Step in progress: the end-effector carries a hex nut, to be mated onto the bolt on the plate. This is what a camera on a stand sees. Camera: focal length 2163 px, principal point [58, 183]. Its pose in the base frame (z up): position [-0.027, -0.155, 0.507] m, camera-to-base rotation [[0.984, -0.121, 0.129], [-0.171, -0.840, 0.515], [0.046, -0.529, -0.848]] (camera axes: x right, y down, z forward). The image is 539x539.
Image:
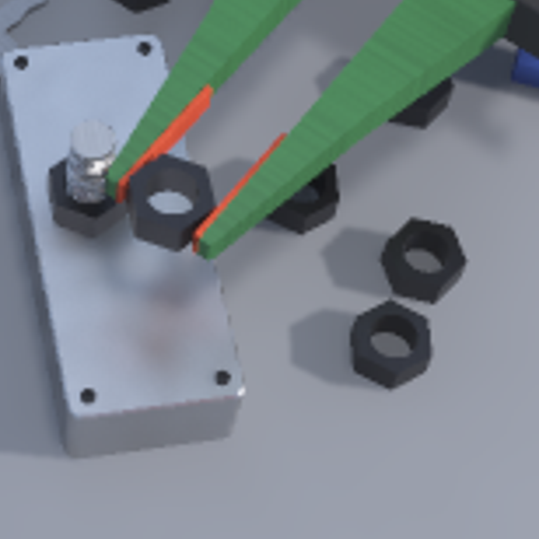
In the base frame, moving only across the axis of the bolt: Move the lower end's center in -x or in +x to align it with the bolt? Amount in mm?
-x, 13.0 mm

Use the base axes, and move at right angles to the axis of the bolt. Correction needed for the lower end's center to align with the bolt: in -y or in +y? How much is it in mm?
+y, 27.7 mm

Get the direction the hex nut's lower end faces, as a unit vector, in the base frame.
[0.01, -0.01, -1.00]

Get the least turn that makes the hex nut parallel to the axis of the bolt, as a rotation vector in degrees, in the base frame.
[1, 0, 0]

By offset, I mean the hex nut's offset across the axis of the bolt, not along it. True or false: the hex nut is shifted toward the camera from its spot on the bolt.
True

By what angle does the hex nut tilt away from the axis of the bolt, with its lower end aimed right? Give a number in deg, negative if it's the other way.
1

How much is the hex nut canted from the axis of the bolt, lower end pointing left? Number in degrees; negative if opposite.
-1

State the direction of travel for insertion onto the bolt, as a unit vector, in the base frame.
[0.00, 0.00, -1.00]
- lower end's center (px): [168, 213]
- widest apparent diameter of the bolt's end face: 46 px
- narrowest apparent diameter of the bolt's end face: 38 px
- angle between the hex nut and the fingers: 90°
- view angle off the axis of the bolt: 33°
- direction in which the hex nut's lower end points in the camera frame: [-0.04, 0.54, 0.84]
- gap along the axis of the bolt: 6.2 mm
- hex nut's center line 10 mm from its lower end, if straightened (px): [172, 192]
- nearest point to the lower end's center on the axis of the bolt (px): [95, 125]
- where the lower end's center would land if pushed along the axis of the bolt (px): [166, 227]
